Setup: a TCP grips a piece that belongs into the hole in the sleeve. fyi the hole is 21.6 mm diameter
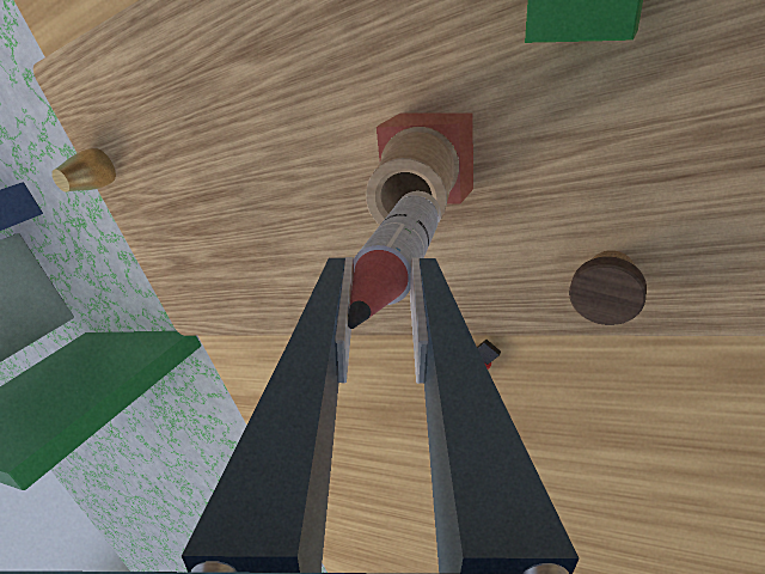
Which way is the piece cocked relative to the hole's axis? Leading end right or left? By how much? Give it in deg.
3.8° right
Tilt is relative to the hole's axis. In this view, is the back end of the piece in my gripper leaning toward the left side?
Yes
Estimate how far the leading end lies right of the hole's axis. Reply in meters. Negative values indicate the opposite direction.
0.0069
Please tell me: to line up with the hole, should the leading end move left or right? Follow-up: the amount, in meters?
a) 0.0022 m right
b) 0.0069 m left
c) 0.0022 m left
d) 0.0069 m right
b
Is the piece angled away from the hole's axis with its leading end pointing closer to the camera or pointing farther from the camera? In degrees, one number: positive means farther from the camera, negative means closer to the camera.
6.7
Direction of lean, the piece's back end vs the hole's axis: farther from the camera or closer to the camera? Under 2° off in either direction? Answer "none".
Closer
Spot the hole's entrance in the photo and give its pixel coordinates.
(405, 199)
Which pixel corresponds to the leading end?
(418, 212)
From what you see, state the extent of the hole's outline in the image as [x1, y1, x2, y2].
[379, 173, 431, 223]
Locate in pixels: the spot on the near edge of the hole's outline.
(414, 175)
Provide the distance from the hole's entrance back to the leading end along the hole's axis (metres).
0.0118
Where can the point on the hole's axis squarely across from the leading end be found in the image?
(400, 210)
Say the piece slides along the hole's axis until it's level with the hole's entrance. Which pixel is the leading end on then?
(422, 201)
